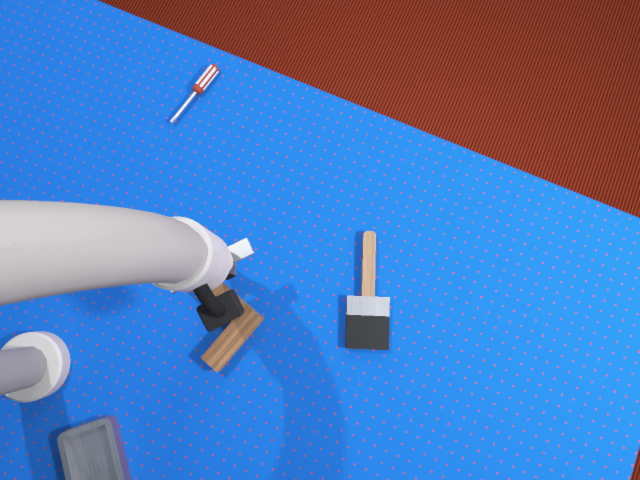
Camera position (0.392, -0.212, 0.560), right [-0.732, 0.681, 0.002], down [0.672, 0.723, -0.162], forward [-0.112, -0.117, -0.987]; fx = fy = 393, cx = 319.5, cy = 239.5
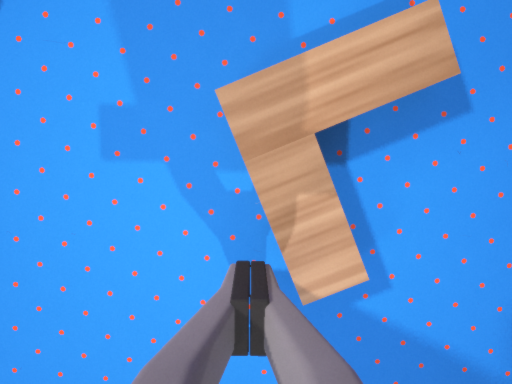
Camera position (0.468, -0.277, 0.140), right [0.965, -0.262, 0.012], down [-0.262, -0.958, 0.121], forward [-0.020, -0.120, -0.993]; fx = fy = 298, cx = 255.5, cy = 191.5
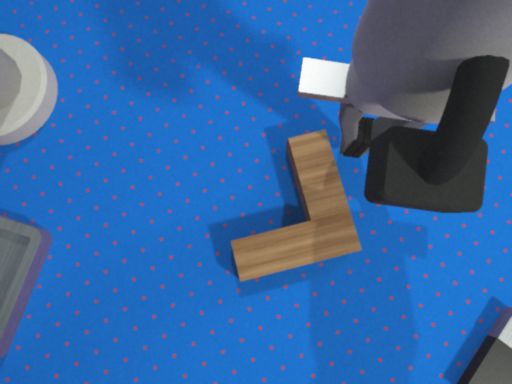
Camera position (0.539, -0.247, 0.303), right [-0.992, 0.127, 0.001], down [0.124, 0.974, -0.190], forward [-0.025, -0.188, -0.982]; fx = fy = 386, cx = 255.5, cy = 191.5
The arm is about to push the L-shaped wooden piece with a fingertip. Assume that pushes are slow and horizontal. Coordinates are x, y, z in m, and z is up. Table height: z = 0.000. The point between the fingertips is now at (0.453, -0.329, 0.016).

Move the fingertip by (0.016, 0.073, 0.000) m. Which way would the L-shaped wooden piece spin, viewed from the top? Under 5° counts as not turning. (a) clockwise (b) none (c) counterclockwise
a

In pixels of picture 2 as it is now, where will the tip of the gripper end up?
(239, 104)

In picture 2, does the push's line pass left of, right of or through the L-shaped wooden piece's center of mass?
Left of it

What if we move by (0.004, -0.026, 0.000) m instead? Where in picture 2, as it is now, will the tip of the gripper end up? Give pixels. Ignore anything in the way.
(275, 333)

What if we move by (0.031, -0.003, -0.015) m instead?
(313, 257)
